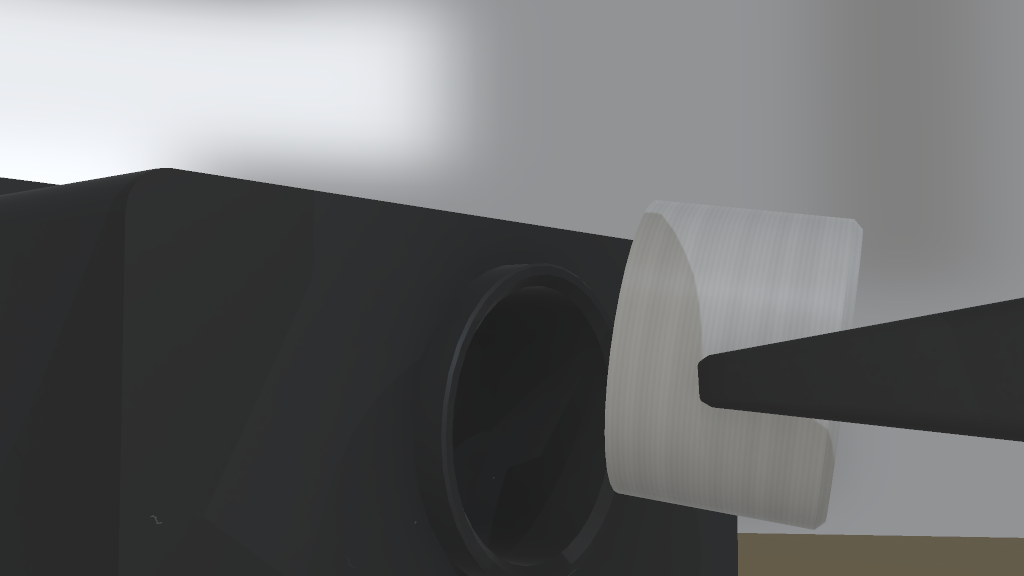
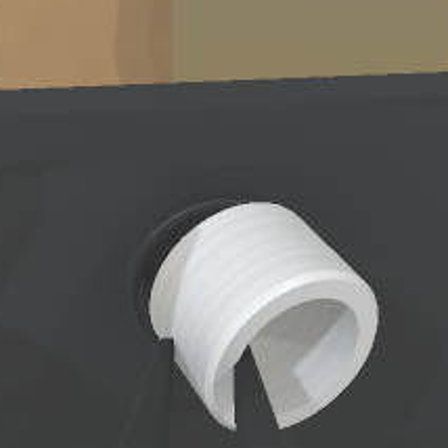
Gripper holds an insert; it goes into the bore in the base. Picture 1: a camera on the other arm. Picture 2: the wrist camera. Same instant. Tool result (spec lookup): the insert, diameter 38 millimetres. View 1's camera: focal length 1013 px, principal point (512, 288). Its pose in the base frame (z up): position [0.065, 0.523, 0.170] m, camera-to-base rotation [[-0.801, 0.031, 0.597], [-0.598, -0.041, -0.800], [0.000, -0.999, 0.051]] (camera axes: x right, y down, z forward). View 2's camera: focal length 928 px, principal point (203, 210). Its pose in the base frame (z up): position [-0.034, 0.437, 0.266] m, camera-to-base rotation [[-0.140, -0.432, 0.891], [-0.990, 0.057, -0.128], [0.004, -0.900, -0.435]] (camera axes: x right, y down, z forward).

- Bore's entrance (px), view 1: (549, 424)
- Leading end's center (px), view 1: (641, 346)
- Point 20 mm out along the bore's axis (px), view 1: (678, 432)
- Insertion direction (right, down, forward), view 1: [-0.80, 0.03, 0.60]
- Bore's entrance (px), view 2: (225, 290)
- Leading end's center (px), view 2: (233, 282)
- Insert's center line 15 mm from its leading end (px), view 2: (270, 326)
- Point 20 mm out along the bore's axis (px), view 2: (240, 339)
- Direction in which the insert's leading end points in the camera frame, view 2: [-0.45, -0.51, 0.73]
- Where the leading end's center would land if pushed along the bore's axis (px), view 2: (221, 247)
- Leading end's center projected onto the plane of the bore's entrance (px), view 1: (545, 345)
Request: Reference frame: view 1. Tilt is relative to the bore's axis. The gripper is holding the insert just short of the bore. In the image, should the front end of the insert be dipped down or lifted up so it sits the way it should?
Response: down
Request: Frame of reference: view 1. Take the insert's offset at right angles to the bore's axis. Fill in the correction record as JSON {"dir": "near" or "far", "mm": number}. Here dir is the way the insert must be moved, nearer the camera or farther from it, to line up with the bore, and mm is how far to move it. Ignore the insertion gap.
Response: {"dir": "far", "mm": 1}
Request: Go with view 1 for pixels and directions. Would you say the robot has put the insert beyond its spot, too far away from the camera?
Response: No
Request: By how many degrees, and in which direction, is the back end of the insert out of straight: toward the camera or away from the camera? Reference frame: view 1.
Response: 19.5°, away from the camera
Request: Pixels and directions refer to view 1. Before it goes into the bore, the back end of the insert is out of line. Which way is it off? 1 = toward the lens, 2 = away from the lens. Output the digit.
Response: 2
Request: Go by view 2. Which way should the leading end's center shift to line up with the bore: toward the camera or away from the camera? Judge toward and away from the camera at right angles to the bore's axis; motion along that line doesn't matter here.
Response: Away
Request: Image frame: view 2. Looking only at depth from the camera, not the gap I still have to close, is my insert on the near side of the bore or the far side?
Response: It's on the near side.
